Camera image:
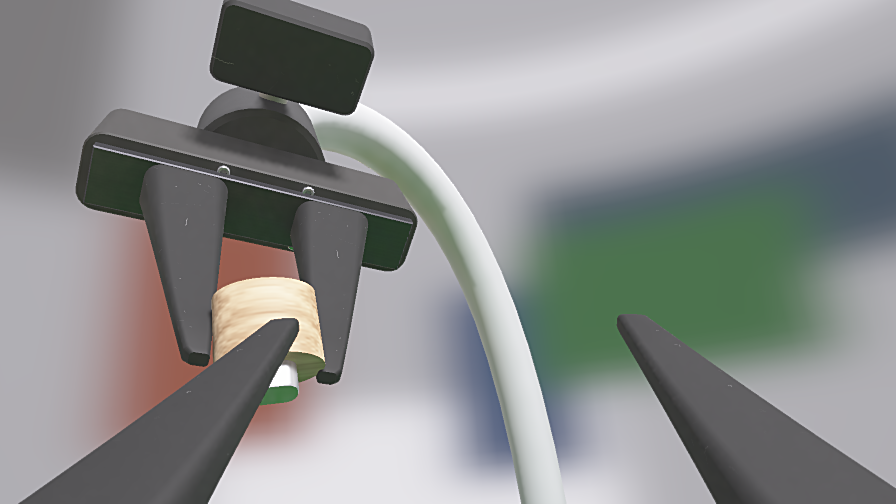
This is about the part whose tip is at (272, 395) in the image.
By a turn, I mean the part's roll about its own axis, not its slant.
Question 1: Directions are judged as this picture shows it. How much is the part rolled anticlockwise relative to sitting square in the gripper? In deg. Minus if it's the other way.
13
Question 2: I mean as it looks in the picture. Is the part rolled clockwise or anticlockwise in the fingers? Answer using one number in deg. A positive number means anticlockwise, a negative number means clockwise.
13
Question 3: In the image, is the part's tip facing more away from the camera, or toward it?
toward
